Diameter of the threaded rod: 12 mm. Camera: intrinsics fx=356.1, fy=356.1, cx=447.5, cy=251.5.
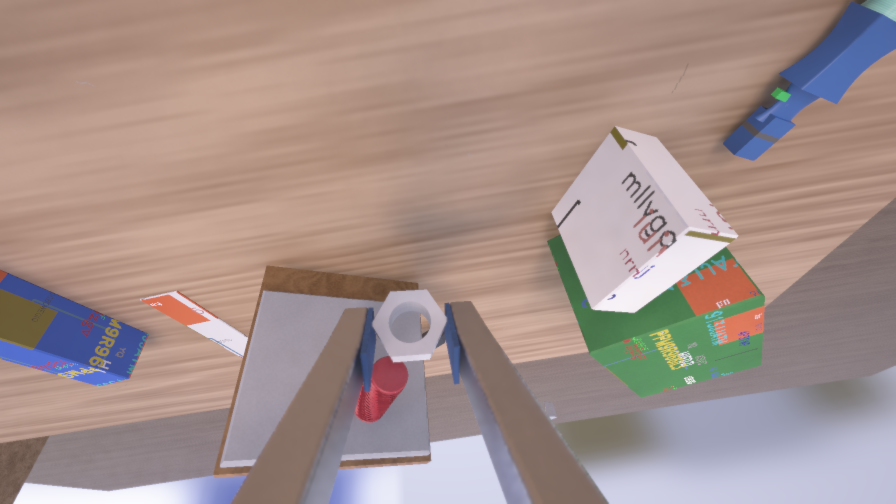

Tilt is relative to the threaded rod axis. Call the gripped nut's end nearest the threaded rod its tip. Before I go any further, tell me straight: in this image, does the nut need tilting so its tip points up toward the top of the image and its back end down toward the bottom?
No
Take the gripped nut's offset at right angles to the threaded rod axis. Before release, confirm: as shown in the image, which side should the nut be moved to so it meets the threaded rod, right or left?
Left
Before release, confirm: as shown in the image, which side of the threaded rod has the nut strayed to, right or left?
Right
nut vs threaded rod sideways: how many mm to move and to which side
3.7 mm, left
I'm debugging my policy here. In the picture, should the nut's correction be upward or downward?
Downward
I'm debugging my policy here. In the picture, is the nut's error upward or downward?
Upward
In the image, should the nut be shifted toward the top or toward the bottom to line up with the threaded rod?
Toward the bottom
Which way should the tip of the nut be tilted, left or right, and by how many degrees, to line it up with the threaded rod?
Left, 15.5 degrees
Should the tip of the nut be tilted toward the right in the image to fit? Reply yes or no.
no
